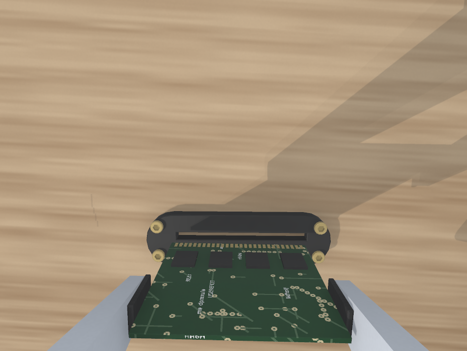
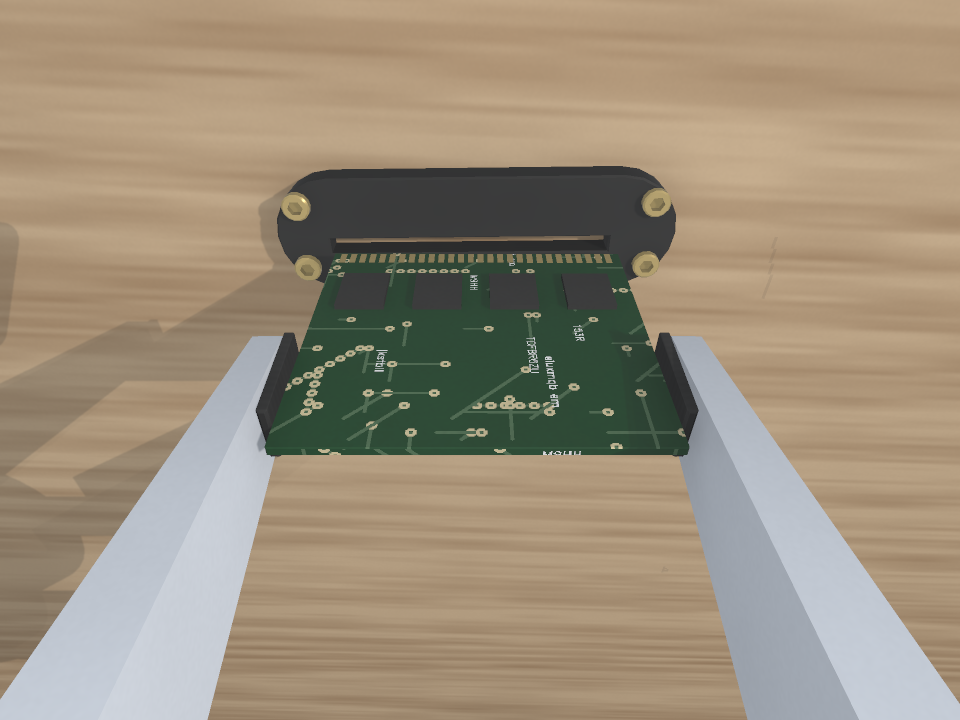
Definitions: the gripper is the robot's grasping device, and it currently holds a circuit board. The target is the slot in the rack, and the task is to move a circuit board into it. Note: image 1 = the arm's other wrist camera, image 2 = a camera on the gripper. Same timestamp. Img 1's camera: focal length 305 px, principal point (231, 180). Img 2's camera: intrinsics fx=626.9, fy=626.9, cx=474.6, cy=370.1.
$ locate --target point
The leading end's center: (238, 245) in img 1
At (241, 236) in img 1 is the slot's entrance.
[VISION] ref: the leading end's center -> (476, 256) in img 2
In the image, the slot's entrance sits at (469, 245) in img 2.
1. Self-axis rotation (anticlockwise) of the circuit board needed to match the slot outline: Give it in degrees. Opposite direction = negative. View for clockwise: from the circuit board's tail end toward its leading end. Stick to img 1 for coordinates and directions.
1

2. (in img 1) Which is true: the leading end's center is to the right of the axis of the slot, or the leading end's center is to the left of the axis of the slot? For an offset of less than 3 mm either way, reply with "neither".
neither

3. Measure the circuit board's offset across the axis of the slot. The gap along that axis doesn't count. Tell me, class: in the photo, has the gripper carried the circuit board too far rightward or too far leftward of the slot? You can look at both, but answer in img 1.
It has carried it too far leftward.

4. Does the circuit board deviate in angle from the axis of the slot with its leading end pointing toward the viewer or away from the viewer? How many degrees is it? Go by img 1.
0°

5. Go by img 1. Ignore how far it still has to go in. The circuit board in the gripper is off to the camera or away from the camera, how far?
Away from the camera, 0.9 mm.

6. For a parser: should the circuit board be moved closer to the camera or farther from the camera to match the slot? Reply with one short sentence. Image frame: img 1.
It should be moved closer to the camera.
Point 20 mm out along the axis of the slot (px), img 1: (242, 257)
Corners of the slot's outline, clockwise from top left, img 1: (176, 232), (307, 233), (306, 240), (176, 239)
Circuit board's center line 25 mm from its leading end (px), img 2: (476, 324)
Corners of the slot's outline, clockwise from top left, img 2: (329, 239), (609, 236), (607, 251), (332, 254)
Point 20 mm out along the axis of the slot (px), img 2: (468, 293)
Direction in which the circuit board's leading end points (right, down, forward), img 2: [0.00, -0.62, 0.78]
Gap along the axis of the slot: 0.0071 m
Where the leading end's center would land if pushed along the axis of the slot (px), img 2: (476, 241)
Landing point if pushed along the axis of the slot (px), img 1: (238, 238)
